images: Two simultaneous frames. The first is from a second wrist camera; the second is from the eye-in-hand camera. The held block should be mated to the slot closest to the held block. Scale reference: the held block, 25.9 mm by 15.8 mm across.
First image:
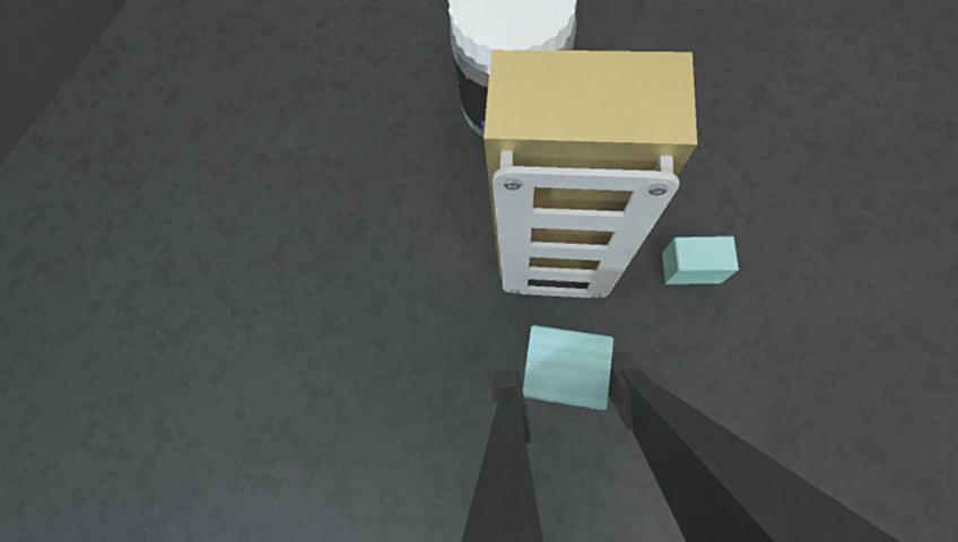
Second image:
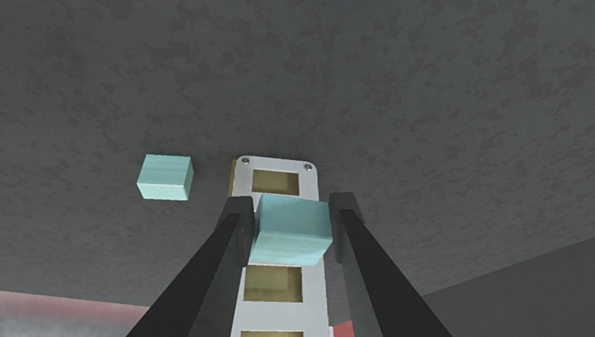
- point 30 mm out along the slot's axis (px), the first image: [568, 324]
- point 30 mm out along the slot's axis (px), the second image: [283, 258]
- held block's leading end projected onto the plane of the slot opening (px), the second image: [272, 273]
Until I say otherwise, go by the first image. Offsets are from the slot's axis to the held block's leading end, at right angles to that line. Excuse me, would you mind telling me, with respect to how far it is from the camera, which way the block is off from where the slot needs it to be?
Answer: Too far from the camera
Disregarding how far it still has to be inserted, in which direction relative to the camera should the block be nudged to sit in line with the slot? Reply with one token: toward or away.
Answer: toward
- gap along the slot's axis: 0.0321 m
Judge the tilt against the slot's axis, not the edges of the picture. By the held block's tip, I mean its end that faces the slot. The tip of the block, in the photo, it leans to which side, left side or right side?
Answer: right
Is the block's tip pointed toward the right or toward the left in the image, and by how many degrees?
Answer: Toward the right, 5°
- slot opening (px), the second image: [274, 282]
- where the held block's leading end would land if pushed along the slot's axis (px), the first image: [572, 243]
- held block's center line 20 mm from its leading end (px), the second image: [295, 219]
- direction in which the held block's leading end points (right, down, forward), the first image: [0.16, -0.96, 0.23]
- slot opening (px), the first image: [570, 239]
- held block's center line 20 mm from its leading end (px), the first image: [562, 394]
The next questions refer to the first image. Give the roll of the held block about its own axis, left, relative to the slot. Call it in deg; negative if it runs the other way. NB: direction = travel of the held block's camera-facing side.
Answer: 0
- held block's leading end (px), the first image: [570, 334]
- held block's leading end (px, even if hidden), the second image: [282, 245]
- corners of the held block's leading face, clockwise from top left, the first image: [533, 325], [611, 336], [604, 341], [532, 331]
